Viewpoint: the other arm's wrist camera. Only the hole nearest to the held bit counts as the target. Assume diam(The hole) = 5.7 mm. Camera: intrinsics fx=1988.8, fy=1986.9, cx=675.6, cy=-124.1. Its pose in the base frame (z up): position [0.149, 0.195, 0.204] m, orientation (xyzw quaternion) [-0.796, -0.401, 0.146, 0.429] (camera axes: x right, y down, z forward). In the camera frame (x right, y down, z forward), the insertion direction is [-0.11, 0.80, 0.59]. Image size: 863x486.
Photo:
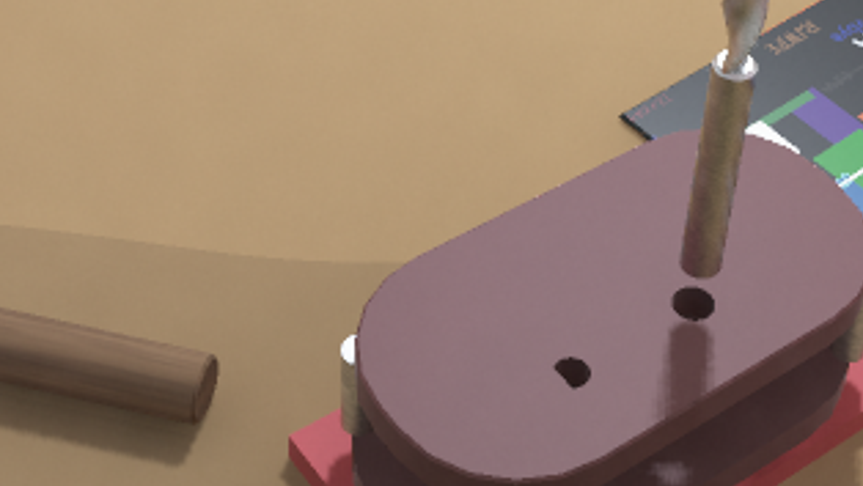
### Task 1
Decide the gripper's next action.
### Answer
It's lined up and straight, so slide it straight in.

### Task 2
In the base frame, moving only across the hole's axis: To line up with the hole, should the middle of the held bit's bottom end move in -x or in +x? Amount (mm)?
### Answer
0.0 mm

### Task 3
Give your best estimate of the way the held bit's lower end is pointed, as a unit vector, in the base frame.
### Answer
[0.00, 0.00, -1.00]

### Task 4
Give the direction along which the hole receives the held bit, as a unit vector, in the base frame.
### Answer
[0.00, 0.00, -1.00]
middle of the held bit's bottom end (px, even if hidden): (699, 265)
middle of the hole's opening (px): (693, 303)
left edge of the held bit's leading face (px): (683, 262)
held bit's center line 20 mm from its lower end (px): (719, 152)
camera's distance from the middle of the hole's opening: 26.1 cm
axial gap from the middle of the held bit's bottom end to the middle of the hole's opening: 7.1 mm
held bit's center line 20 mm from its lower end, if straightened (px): (719, 152)
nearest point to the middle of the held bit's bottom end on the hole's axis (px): (699, 265)
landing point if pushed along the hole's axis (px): (693, 303)
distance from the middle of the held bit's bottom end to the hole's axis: 0.0 mm
